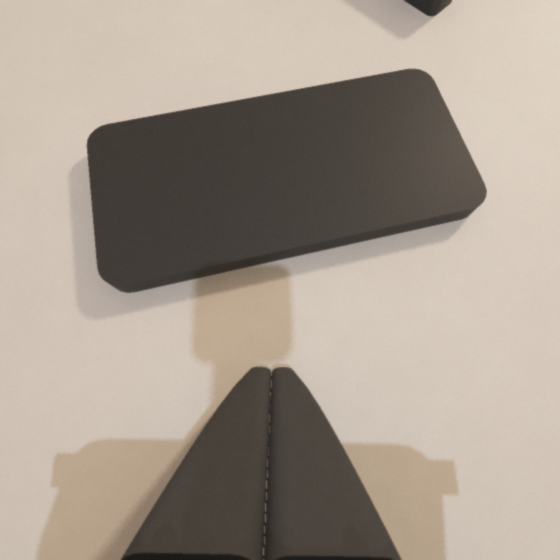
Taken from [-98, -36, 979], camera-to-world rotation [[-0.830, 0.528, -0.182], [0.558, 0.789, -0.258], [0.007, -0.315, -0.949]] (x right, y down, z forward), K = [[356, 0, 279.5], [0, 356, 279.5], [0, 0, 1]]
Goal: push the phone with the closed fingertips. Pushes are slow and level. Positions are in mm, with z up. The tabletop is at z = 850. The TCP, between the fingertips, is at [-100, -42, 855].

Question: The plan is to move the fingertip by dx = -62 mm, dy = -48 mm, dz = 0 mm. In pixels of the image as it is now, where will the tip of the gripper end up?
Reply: [334, 186]

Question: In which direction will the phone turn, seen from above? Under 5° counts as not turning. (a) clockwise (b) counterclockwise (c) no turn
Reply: b

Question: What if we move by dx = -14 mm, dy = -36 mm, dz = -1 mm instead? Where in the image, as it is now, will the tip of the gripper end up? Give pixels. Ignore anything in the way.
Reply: [249, 273]
